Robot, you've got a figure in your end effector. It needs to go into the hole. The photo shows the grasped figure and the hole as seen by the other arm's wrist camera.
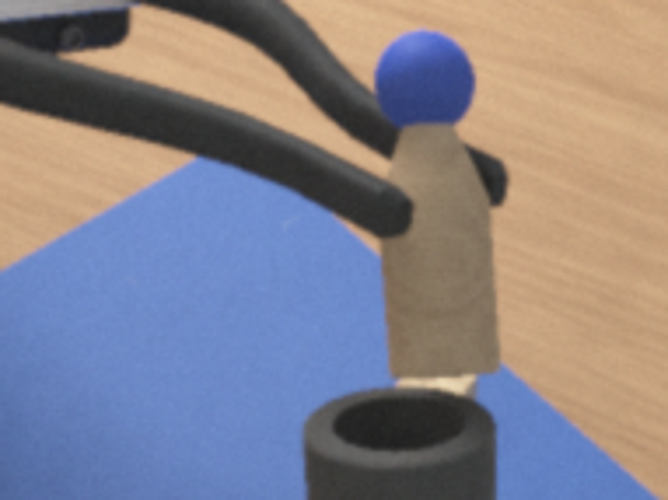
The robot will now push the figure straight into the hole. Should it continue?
No. Swing the figure's rear end 3° right and 20° to the near side, pivoting on its leading end. Shift the figure 6 mm left and 4 mm to the near side. Then guide it straight in.
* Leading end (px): (445, 375)
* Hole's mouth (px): (399, 422)
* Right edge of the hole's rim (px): (466, 420)
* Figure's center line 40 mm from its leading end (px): (422, 45)
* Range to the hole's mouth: 15.7 cm
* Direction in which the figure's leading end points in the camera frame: [0.07, 1.00, 0.07]
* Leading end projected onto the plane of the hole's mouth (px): (446, 408)
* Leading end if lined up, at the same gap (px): (398, 389)
